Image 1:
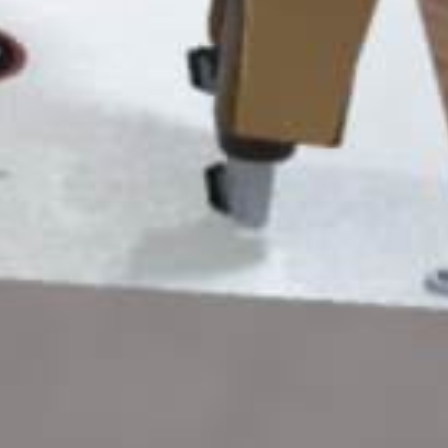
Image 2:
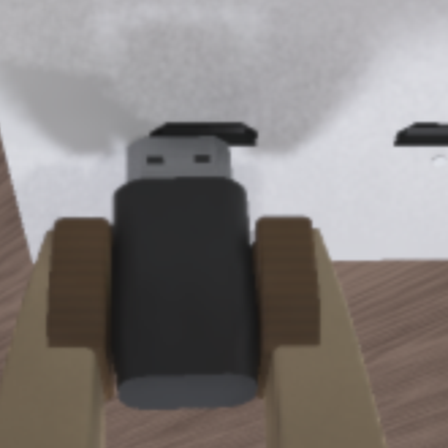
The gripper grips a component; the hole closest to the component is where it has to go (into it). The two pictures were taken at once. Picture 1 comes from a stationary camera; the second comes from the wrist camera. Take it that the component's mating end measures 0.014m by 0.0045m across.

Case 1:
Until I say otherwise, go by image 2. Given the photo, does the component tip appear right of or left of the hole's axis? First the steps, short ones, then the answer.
Tip at (177, 146), hole at (203, 134)
Gap along the axis ≈ 0.3 mm
Pushed straight in, it lands at (177, 144)
Its miss has a component of 25.9 px left
Scale that way ≈ 7.41 px/mm
Offset = 25.9 / 7.41 = 3.5 mm
Final answer: Left
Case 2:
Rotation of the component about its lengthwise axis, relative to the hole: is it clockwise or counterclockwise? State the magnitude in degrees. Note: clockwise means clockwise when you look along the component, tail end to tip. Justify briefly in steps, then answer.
Across its tip, its midline runs from (126, 148) to (229, 145)
Matched to the hole, that would run from (126, 148) to (229, 145)
So it's rolled about 0°
Final answer: 0°
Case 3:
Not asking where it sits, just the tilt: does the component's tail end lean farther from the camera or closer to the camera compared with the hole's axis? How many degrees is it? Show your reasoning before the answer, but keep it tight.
If it were straight, the component would be seen about 49° from end-on
It's seen about 49° from end-on
Its tail end leans 49 - 49 = 0°
Final answer: 0°
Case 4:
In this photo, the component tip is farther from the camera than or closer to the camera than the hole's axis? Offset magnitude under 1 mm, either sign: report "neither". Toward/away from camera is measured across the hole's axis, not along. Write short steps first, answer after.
Image 2: tip at (177, 146), hole at (203, 134)
Image 1: tip at (244, 200), hole at (226, 188)
Let g be the gap along the axis, d the offset away from image 2's camera, and s the offset to the right in image 2
s ≈ -3.5 mm
In image 2 it looks 1.5 mm out along the axis: 0.74 g + 0.67 d + 0.01 s = 1.5
In image 1 it looks 2.4 mm across the axis (right is positive): 0.99 d - 0.14 s = 2.4
Solving: g = 0.3 mm, d = 1.9 mm
Final answer: Farther
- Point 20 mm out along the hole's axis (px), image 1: (245, 43)
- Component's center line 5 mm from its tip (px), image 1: (249, 164)
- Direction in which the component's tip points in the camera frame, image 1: [-0.14, 0.91, 0.40]
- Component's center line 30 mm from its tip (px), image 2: (185, 341)
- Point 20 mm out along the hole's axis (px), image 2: (206, 258)
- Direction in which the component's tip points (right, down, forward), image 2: [-0.05, -0.82, 0.57]
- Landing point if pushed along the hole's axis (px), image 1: (244, 202)
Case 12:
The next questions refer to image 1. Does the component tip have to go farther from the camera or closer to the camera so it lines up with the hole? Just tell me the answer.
Farther
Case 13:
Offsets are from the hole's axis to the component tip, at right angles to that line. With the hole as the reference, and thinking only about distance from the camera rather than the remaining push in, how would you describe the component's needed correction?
Further from the camera
